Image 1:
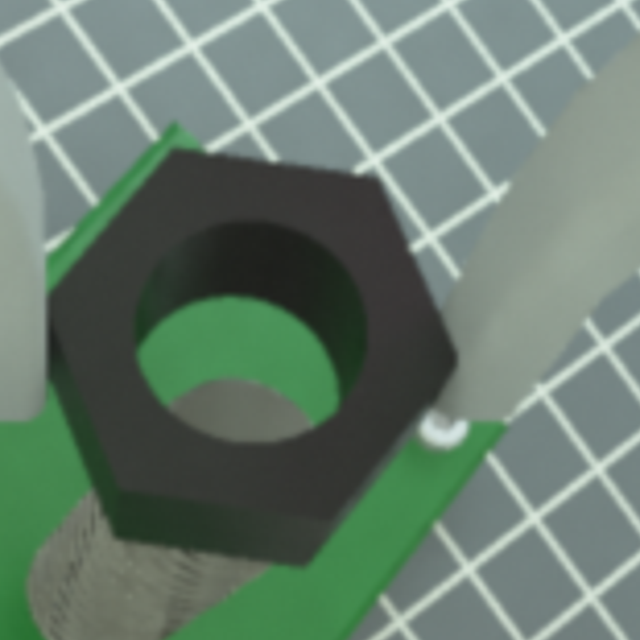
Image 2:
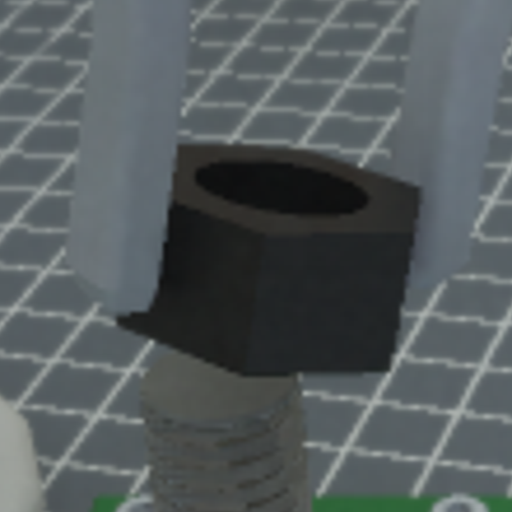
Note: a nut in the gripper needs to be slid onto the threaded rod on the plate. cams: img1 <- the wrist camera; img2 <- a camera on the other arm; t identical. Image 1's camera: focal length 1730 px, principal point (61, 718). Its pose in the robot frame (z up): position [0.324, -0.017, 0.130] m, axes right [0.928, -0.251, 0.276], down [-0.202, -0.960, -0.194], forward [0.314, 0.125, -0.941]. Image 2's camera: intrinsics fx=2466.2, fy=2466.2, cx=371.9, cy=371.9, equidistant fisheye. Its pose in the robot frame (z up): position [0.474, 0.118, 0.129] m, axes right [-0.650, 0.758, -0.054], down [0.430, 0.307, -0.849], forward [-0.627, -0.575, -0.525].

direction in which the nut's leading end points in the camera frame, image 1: [0.00, 0.16, 0.99]
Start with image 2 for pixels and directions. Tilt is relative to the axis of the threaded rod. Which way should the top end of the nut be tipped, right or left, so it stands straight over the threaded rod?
It should be tipped left.
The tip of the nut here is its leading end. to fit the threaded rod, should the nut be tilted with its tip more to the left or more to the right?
right
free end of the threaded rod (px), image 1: (244, 465)
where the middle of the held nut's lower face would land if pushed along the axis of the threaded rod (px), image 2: (266, 378)
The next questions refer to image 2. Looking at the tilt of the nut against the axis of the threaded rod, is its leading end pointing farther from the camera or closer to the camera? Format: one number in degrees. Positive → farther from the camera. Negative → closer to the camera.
-9.9
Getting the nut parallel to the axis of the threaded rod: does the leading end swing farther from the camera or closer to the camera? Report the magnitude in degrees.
farther, 9.9 degrees
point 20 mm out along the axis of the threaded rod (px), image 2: (194, 126)
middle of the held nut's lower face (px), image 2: (261, 324)
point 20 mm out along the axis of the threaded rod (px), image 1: (395, 332)
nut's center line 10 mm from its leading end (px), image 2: (281, 189)
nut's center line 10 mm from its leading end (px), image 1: (250, 331)
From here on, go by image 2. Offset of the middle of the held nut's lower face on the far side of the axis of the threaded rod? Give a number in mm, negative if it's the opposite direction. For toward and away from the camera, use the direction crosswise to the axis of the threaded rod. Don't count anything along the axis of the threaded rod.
-0.8
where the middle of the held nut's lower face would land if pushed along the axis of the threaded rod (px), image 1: (204, 425)
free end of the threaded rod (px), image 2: (219, 377)
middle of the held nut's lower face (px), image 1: (232, 397)
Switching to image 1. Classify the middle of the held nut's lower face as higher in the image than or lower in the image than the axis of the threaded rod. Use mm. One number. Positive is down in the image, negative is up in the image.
-2.3
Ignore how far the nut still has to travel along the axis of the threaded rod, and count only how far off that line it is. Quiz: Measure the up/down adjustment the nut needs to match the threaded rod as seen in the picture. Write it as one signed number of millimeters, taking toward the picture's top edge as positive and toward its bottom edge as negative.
-2.3 mm
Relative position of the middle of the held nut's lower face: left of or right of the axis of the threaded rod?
left
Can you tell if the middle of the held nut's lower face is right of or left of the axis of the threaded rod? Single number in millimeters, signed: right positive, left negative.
-2.5
